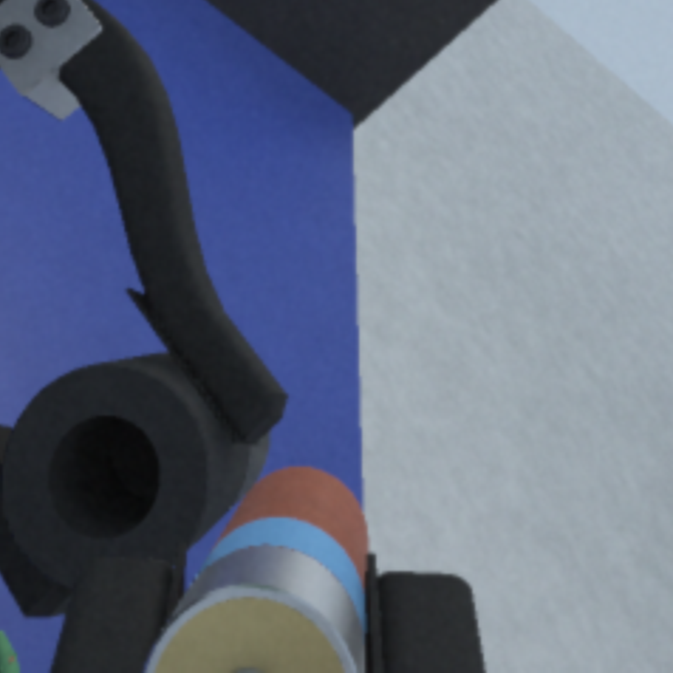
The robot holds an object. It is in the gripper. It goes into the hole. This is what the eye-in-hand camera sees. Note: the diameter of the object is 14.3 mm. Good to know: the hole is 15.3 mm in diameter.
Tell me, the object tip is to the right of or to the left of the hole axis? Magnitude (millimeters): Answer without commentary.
30.0 mm right

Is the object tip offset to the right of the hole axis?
Yes

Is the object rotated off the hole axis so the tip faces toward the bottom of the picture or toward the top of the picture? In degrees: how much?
1 deg up

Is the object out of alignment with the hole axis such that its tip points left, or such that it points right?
Left

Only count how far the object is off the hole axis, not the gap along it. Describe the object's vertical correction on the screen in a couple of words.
Move it up

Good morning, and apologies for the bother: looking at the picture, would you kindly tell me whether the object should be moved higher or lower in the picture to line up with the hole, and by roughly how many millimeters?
Higher, by 1.5 mm
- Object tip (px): (299, 539)
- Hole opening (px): (103, 476)
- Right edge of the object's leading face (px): (368, 540)
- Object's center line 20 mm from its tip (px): (285, 588)
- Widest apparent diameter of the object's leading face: 149 px
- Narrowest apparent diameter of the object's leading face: 136 px
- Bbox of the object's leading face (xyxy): [231, 465, 368, 615]
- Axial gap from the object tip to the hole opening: 31.6 mm
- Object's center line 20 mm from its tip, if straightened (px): (272, 583)
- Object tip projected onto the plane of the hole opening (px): (329, 492)
